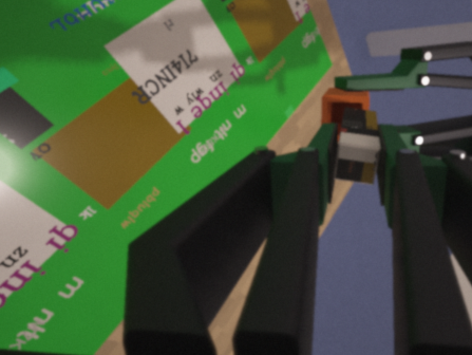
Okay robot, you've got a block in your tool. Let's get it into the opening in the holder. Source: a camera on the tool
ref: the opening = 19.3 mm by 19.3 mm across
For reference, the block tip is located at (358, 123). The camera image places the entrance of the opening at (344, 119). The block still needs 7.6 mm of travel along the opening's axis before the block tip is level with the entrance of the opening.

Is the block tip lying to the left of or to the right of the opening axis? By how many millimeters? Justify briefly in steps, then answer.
Leading end at (358, 123), opening at (344, 119)
Gap along the axis ≈ 7.6 mm
Pushed straight in, it lands at (358, 120)
Its miss has a component of 13.7 px to the right
Scale that way ≈ 1.78 px/mm
Offset = 13.7 / 1.78 = 7.7 mm
So: 7.7 mm right
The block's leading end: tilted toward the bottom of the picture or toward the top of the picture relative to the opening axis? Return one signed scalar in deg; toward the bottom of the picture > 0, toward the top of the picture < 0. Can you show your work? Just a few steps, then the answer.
Leading end at (358, 123)
50 mm back along its center line: (356, 162)
If it were straight, that would be at (356, 151)
The difference has a component of 11.2 px toward the bottom of the picture
At about 2.37 px/mm, that's 11.2 / 2.37 = 4.7 mm
Its rear end leans asin(4.7 / 50) = 5° that way, so its leading end points toward the top of the picture
So: -5
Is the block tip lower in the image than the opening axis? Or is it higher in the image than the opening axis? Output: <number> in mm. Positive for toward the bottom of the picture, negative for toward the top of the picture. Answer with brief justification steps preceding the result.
Leading end at (358, 123), opening at (344, 119)
Gap along the axis ≈ 7.6 mm
Pushed straight in, it lands at (358, 120)
Its miss has a component of 0.9 px toward the bottom of the picture
Scale that way ≈ 1.74 px/mm
Offset = 0.9 / 1.74 = 0.5 mm
So: 0.5
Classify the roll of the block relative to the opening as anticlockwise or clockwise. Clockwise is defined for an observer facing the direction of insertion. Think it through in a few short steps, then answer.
Across its leading end, its midline runs from (344, 121) to (371, 125)
Matched to the opening, that would run from (344, 122) to (372, 123)
So it's rolled about 6° clockwise
So: clockwise
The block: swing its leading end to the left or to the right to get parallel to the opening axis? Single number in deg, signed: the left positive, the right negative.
0
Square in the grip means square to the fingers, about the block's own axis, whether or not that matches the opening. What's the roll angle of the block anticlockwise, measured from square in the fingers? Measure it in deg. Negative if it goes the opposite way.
-7
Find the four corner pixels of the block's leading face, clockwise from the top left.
(346, 108), (374, 112), (369, 138), (342, 134)
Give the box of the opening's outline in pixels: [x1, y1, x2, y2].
[327, 101, 362, 136]
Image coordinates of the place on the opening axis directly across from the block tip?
(344, 122)
